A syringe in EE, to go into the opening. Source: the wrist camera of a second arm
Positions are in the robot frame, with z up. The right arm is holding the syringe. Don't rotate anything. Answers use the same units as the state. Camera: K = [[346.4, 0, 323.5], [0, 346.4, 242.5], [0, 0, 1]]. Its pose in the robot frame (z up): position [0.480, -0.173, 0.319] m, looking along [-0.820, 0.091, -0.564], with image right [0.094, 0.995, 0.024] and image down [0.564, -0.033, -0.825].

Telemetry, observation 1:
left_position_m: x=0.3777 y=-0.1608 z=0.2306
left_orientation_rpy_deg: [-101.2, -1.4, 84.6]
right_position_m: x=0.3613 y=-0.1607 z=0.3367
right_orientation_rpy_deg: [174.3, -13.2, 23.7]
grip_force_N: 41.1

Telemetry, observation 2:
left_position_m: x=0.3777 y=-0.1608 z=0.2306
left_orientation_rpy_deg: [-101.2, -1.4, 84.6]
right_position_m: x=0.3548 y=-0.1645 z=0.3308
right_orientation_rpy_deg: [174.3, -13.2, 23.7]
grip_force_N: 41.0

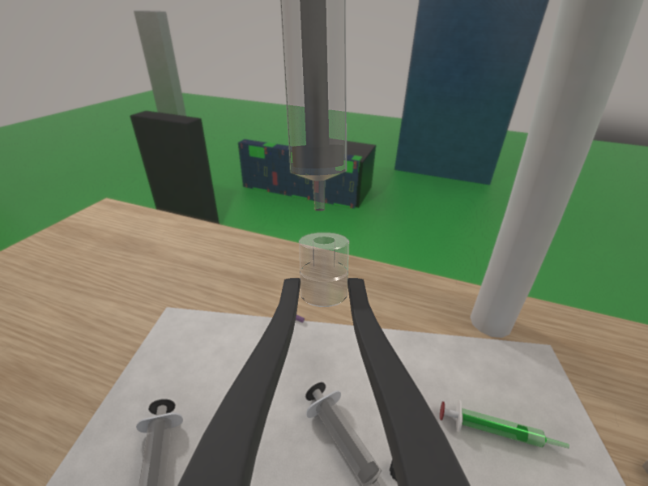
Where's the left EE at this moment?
x=0.3777 y=-0.1608 z=0.2306
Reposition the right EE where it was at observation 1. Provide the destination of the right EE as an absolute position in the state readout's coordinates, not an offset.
x=0.3613 y=-0.1607 z=0.3367
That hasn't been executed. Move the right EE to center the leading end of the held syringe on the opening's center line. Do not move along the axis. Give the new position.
x=0.3499 y=-0.1625 z=0.3295
